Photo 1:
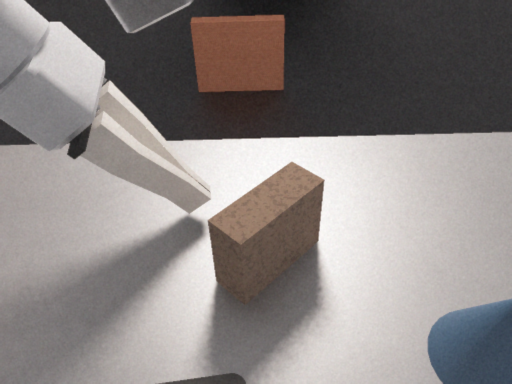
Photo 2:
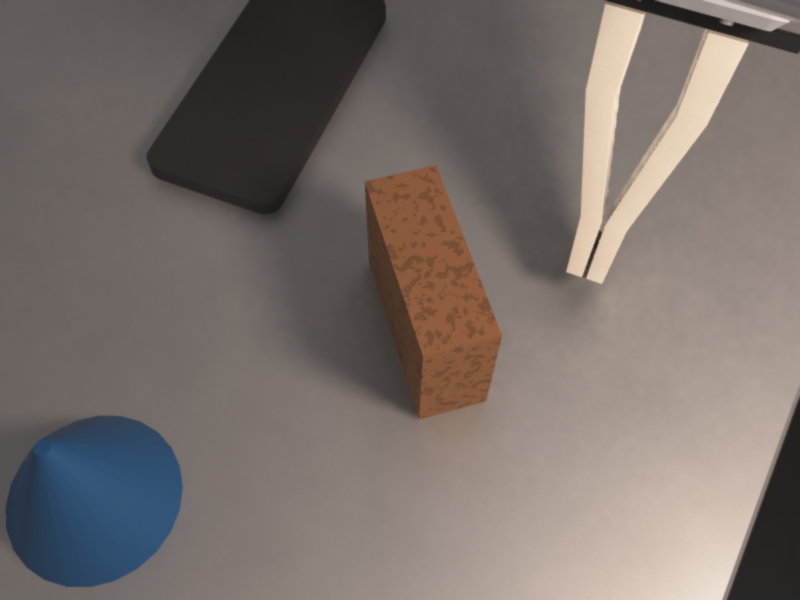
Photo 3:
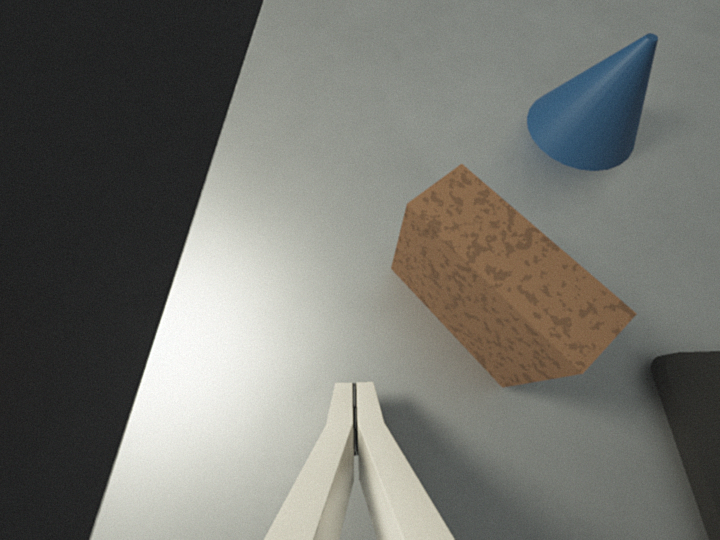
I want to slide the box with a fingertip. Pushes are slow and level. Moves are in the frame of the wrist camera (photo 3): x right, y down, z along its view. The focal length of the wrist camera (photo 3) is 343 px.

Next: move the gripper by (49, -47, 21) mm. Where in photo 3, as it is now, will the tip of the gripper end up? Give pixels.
(456, 292)

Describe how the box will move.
It slides, and turns clockwise by about 20° (seen from above).

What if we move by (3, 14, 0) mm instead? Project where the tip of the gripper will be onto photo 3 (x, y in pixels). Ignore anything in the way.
(362, 439)
